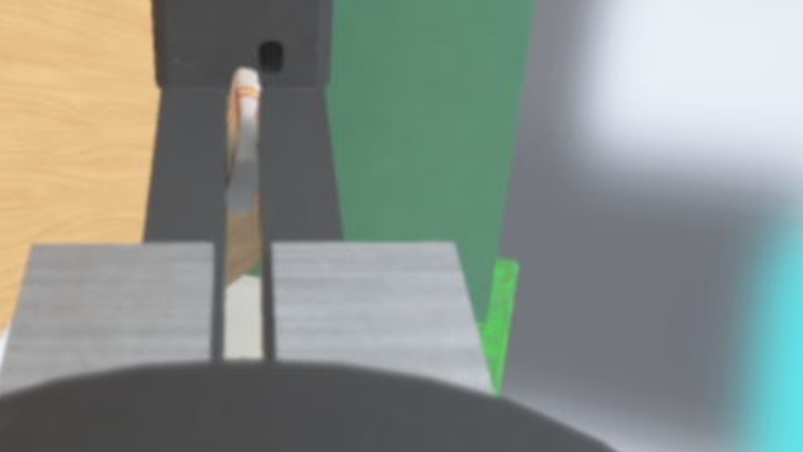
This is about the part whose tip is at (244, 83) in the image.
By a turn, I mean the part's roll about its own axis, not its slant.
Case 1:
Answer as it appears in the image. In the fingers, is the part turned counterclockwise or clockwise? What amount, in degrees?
12° clockwise
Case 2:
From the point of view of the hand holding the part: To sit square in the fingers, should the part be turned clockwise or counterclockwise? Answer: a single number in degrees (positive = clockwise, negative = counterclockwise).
-12
